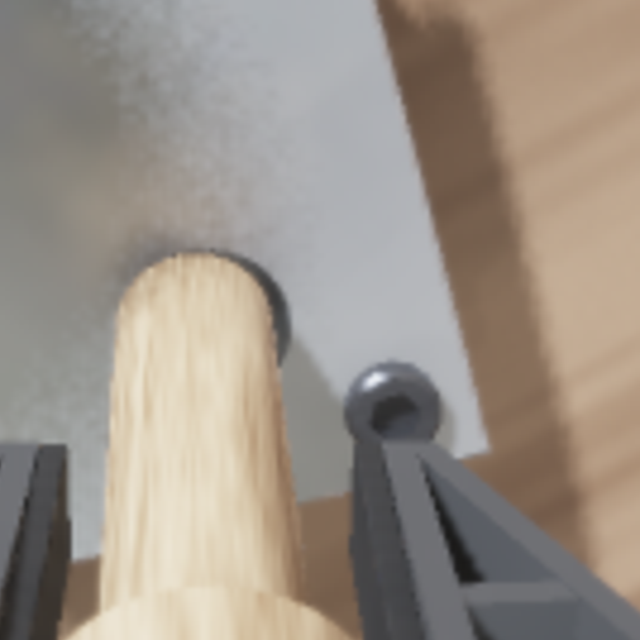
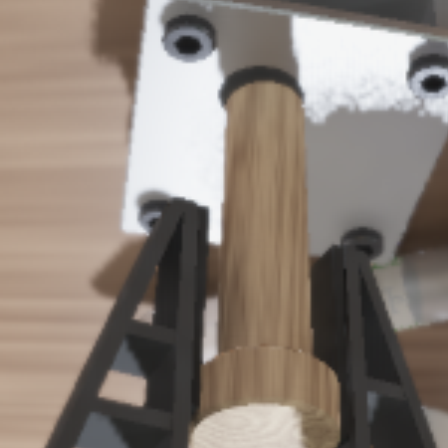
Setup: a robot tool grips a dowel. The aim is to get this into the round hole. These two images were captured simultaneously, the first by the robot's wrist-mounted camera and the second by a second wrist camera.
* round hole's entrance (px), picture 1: [207, 328]
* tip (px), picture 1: [194, 325]
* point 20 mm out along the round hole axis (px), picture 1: [217, 468]
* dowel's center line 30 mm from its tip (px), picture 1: [203, 600]
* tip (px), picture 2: [264, 111]
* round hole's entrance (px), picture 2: [261, 97]
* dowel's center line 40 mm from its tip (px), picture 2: [264, 392]
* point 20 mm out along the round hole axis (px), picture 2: [254, 227]
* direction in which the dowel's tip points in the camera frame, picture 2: [0.00, -0.77, 0.63]
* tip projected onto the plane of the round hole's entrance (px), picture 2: [265, 103]
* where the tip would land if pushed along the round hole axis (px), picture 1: [194, 317]
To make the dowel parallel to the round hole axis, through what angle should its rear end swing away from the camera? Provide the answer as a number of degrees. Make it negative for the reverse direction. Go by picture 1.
-4
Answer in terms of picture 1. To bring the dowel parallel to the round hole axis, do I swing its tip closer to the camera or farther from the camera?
farther
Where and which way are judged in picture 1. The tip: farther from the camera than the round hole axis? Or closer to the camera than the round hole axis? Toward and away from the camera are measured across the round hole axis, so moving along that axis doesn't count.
closer
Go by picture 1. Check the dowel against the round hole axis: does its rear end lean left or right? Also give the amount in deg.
0 deg
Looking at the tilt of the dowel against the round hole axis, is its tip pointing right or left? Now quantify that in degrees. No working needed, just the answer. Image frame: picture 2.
left, 2 deg
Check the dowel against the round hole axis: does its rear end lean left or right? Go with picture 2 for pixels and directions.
right
